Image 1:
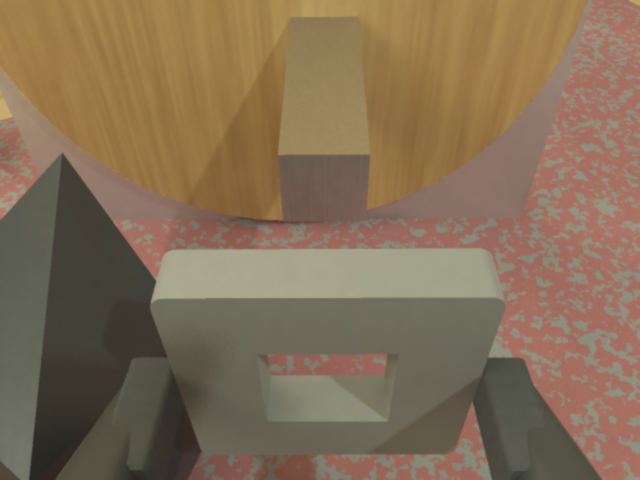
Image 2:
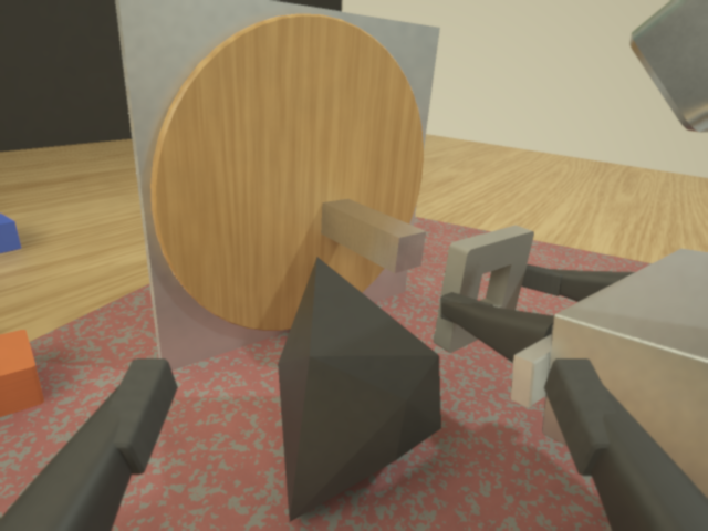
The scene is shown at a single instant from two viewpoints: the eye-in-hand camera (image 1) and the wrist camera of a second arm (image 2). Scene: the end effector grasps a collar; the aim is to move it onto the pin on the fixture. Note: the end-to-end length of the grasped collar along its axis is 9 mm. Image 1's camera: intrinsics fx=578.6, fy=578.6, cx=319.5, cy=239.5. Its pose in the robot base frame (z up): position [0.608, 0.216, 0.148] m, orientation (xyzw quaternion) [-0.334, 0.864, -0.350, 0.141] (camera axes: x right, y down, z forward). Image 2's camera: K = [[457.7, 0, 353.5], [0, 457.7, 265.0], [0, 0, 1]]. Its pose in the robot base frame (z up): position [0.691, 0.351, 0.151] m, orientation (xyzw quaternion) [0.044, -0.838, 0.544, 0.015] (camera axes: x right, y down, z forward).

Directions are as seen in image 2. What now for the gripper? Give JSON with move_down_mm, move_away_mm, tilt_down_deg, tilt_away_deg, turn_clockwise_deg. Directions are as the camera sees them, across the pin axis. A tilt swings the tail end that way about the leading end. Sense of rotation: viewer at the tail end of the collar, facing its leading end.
{"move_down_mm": 0.2, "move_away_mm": -0.5, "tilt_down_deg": 0, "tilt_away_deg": 0, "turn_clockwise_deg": 0}
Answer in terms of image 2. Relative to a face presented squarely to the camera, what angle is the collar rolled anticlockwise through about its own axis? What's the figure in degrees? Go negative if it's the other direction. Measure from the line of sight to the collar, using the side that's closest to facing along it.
28
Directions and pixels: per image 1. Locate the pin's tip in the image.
[324, 189]
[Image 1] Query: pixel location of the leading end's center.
[327, 343]
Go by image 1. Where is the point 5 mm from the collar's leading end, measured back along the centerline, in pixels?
[327, 370]
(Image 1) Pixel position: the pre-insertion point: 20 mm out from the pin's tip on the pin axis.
[324, 261]
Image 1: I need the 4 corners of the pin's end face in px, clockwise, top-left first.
[277, 154], [370, 154], [366, 221], [283, 221]
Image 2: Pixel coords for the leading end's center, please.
[475, 282]
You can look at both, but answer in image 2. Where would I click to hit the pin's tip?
[410, 252]
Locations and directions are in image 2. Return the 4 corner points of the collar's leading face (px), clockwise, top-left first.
[449, 242], [517, 224], [496, 314], [431, 344]
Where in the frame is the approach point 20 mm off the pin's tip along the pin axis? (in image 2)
[442, 267]
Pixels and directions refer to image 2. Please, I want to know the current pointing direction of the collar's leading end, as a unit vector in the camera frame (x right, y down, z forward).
[-0.63, -0.36, 0.69]
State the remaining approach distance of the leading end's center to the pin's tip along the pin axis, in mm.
38 mm
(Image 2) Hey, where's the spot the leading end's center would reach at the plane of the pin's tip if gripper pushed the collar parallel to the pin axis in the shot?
[411, 252]
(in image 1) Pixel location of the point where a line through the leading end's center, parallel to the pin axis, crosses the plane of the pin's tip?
[326, 190]
